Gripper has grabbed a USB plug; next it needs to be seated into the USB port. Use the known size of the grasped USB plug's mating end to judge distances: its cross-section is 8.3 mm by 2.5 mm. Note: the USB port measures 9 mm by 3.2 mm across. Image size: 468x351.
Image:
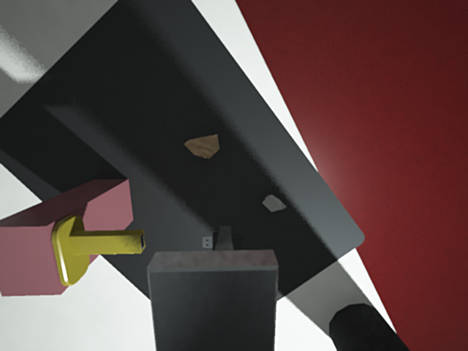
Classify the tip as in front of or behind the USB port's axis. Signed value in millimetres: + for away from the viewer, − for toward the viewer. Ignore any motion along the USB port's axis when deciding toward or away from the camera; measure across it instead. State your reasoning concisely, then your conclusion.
Tip at (202, 241), USB port at (142, 241)
Gap along the axis ≈ 42.1 mm
Pushed straight in, it lands at (140, 242)
Its miss has a component of 1.6 px toward the viewer
Scale that way ≈ 0.54 px/mm
Offset = 1.6 / 0.54 = 3.0 mm
Answer: -3.0
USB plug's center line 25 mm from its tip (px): (239, 242)
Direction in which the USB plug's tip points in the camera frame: [-1.00, -0.03, 0.02]
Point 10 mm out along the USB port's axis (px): (157, 241)
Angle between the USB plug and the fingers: 87°
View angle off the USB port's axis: 70°
